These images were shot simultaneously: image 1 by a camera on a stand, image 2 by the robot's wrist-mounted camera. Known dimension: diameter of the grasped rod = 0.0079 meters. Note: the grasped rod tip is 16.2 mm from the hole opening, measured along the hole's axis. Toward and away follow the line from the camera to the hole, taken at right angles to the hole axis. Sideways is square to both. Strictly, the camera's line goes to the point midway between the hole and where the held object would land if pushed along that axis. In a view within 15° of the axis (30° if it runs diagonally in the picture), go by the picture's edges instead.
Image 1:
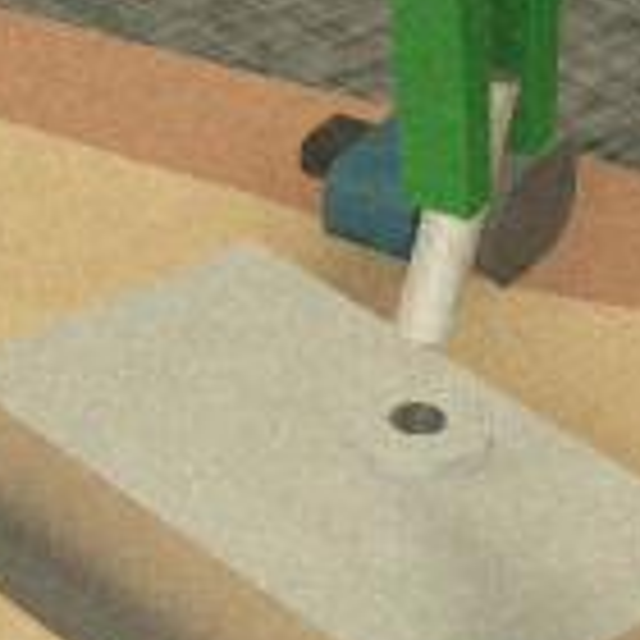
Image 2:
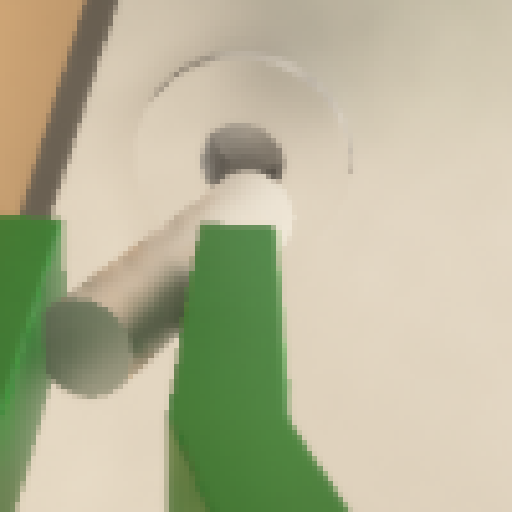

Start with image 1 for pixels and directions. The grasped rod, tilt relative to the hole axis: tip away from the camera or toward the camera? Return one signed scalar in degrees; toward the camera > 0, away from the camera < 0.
8.7

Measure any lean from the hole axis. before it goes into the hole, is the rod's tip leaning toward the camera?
yes

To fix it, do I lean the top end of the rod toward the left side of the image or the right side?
Left side

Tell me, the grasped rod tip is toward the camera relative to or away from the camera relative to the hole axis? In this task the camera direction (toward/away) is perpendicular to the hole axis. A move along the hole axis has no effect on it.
toward

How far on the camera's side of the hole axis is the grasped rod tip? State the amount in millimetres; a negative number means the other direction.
3
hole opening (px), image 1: (418, 418)
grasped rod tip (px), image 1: (423, 330)
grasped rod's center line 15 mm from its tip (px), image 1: (450, 227)
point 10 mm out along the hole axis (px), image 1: (422, 356)
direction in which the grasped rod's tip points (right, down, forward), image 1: [-0.23, 0.83, 0.51]
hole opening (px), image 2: (241, 162)
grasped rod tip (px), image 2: (251, 214)
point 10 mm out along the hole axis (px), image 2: (226, 200)
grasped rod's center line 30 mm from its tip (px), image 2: (117, 321)
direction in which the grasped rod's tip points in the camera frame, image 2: [0.28, -0.18, 0.94]
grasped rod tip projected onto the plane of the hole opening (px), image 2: (274, 150)
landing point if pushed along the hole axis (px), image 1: (415, 432)
